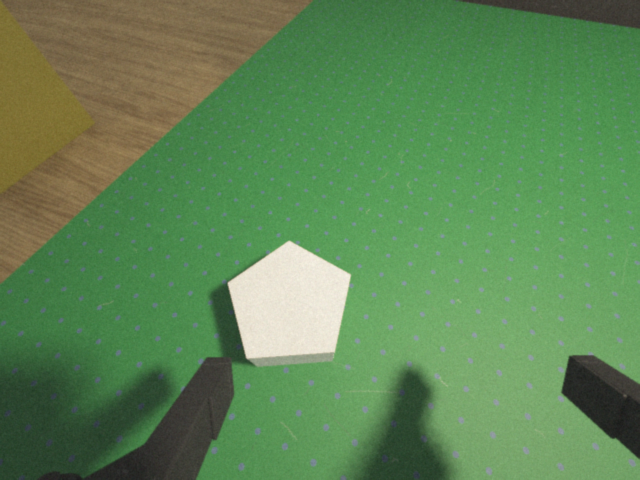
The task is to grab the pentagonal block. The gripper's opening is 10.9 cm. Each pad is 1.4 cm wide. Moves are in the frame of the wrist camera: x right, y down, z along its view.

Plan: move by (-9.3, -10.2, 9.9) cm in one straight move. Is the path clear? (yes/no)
yes

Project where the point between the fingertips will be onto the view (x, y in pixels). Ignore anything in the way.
(219, 155)

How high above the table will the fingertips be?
3.1 cm

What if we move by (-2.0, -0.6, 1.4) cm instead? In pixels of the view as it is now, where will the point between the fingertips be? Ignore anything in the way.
(336, 342)

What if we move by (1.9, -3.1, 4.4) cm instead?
(412, 268)
